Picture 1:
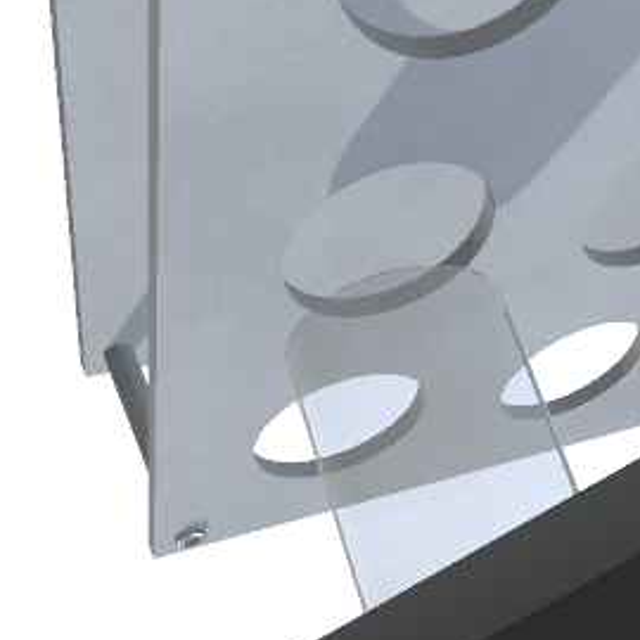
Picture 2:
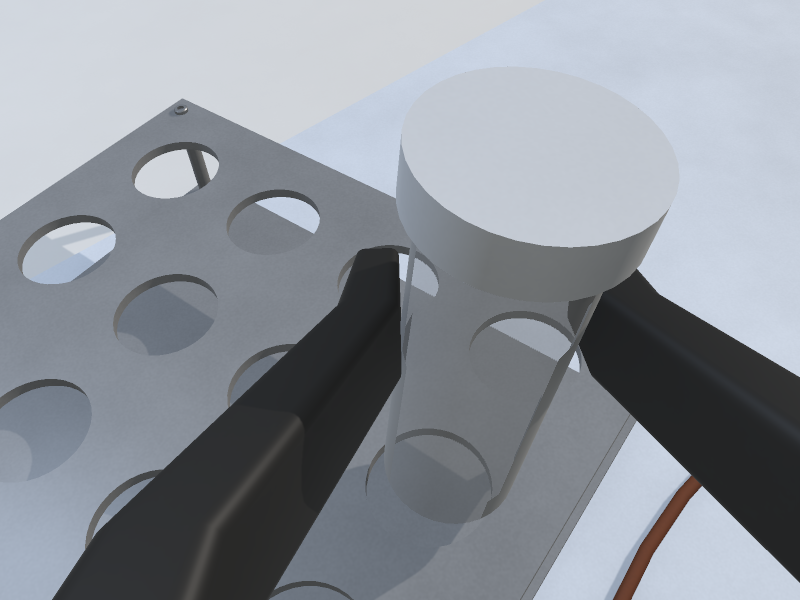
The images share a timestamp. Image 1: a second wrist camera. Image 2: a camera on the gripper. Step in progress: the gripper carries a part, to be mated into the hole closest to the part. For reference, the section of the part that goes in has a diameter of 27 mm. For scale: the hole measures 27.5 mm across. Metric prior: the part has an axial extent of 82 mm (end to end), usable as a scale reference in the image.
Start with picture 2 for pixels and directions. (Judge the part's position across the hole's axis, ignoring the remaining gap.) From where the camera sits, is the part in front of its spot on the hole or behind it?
behind

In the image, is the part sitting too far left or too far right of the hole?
Right

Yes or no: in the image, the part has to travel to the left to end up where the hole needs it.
Yes

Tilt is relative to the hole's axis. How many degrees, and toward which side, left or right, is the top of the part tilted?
6 degrees, right
